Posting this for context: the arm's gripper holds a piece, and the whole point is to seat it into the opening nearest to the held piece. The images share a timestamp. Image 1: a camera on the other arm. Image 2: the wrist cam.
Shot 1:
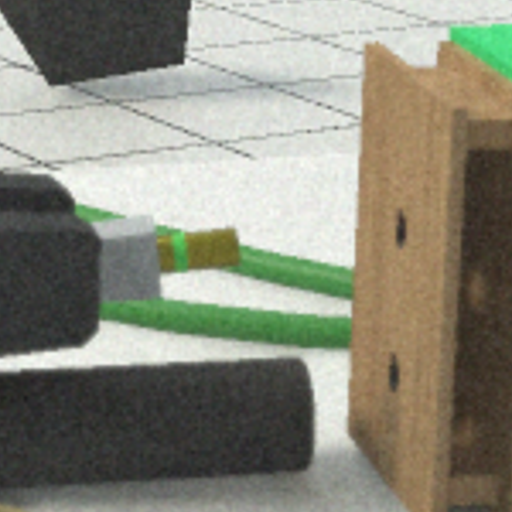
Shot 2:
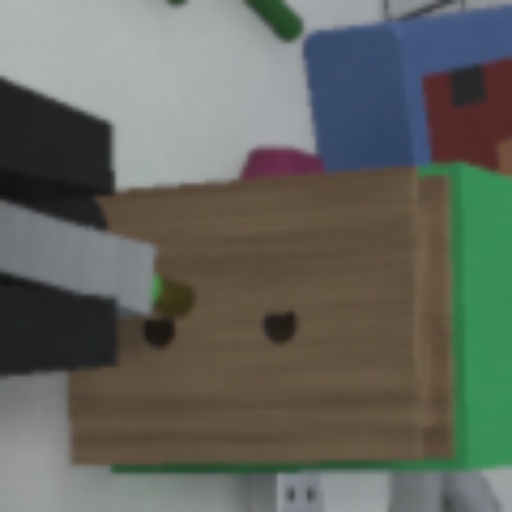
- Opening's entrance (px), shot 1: (400, 228)
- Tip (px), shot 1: (238, 246)
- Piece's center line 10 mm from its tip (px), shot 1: (140, 257)
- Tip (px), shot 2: (180, 299)
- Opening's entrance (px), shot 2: (280, 324)
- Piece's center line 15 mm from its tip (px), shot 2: (76, 268)
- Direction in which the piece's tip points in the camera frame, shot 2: [0.50, 0.15, 0.85]
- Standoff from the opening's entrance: 16.6 mm
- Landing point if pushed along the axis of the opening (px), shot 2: (264, 307)
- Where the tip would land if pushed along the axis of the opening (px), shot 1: (393, 241)
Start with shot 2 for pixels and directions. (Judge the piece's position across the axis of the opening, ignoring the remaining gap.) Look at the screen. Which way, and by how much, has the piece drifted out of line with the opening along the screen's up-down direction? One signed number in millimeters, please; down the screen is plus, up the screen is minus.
-1.7 mm
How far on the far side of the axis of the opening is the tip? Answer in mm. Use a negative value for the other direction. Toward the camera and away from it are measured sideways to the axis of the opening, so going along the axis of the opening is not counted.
2.2
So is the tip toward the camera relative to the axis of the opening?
No
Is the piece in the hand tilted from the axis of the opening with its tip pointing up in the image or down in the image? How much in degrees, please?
Down, 7°
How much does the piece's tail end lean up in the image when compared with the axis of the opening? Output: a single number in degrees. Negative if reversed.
7
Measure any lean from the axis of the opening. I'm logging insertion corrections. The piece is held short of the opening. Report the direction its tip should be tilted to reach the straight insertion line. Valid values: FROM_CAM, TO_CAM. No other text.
FROM_CAM
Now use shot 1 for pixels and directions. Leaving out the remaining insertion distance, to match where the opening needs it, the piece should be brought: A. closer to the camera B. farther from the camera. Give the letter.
A
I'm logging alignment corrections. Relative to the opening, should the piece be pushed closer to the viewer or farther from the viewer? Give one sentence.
It should be pushed closer to the viewer.
